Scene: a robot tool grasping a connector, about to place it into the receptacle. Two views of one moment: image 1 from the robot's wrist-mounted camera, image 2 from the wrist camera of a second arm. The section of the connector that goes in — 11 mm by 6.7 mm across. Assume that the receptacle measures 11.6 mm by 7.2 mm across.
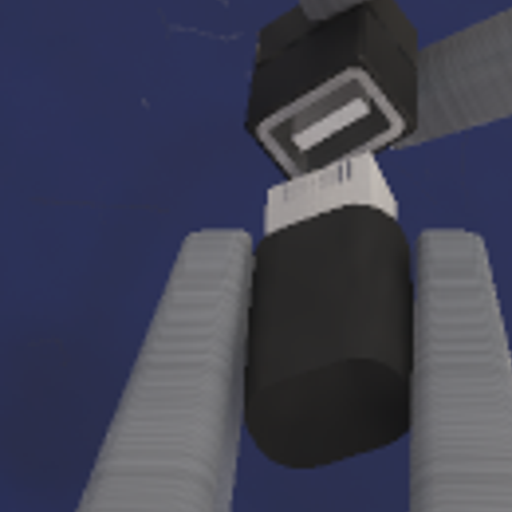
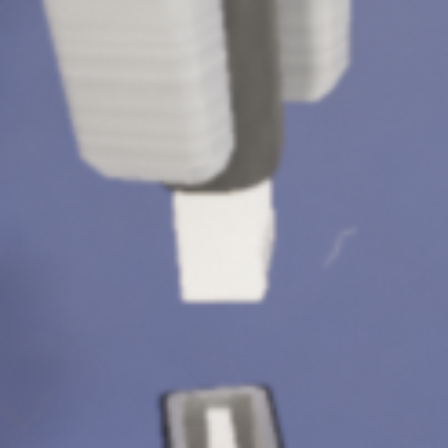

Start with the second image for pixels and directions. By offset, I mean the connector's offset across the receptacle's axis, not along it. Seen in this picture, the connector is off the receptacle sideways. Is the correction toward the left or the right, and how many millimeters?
Toward the left, 1.3 mm

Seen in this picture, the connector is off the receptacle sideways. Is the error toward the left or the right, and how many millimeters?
Toward the right, 1.3 mm

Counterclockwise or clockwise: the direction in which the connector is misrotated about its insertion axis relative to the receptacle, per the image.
clockwise

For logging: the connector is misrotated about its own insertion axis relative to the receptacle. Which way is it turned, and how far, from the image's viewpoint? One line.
clockwise 11 degrees

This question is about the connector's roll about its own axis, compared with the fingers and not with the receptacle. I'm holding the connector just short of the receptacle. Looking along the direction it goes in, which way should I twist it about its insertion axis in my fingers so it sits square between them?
Clockwise

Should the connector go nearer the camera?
No
